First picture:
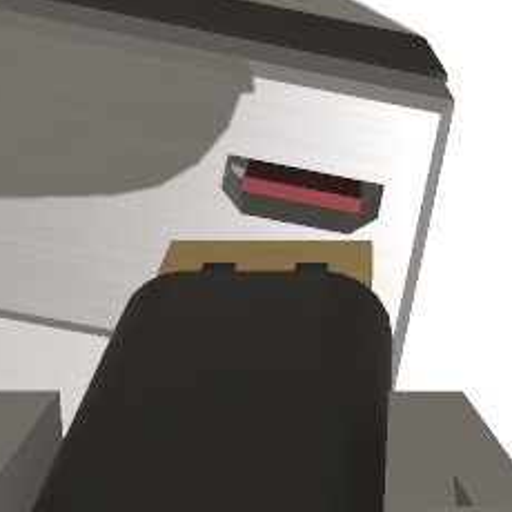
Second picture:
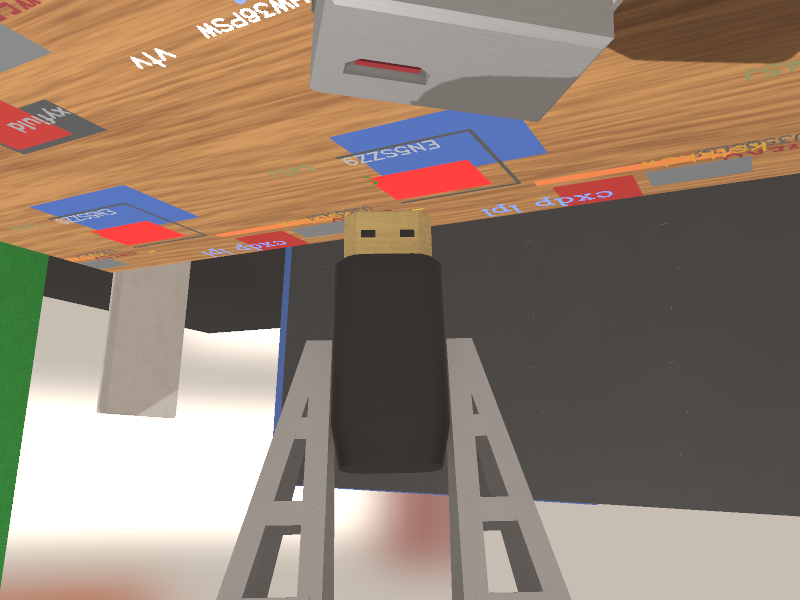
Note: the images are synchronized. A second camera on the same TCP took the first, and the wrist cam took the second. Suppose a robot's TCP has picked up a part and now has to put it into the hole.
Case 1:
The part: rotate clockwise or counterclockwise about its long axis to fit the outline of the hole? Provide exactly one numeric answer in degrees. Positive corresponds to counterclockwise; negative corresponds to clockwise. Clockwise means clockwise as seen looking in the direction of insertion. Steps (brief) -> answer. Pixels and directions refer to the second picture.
Across its tip, its midline runs from x=344, y=217 to x=430, y=216
Matched to the hole, that would run from x=344, y=213 to x=428, y=221
So it's rolled about 12° counterclockwise
So: -12
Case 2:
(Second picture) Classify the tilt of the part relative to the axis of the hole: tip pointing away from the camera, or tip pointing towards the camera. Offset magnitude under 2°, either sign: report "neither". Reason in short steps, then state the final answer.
If it were straight, the part would be seen about 71° from end-on
It's seen about 60° from end-on
Its tail end leans 71 - 60 = 11° towards the camera, so its tip points away from the camera
So: away
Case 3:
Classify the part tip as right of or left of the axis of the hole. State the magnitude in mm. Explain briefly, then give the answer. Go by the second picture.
Tip at x=387, y=217, hole at x=387, y=71
Gap along the axis ≈ 25.7 mm
Pushed straight in, it lands at x=392, y=74
Its miss has a component of 4.8 px right
Scale that way ≈ 5.86 px/mm
Offset = 4.8 / 5.86 = 0.8 mm
So: right, 0.8 mm
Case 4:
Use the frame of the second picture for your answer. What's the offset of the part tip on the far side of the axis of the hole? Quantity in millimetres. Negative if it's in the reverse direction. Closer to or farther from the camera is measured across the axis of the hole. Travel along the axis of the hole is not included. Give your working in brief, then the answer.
The second picture: tip at x=387, y=217, hole at x=387, y=71
The first picture: tip at x=273, y=268, hole at x=300, y=196
Let g be the gap along the axis, d the offset away from the second picture's camera, and s the offset to the right in the second picture
s ≈ 0.8 mm
In the second picture it looks 22.6 mm out along the axis: 0.86 g + 0.52 d = 22.6
In the first picture it looks 5.2 mm out along the axis: 0.23 g - 0.96 d + 0.17 s = 5.2
Solving: g = 25.7 mm, d = 0.9 mm
So: +0.9
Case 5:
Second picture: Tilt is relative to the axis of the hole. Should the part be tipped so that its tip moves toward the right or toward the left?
Its tip should move toward the right.
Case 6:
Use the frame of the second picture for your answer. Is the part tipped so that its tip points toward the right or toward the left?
Its tip points toward the left.
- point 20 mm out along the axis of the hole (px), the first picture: x=288, y=258
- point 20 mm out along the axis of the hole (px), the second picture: x=383, y=181
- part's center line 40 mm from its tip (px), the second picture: x=391, y=465
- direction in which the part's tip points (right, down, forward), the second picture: [-0.02, -0.92, 0.40]
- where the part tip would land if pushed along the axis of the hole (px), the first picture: x=292, y=186
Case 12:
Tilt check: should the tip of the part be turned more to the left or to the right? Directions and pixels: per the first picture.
left
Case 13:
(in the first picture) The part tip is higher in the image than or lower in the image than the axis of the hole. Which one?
higher
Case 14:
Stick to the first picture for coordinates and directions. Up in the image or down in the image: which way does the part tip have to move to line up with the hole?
down
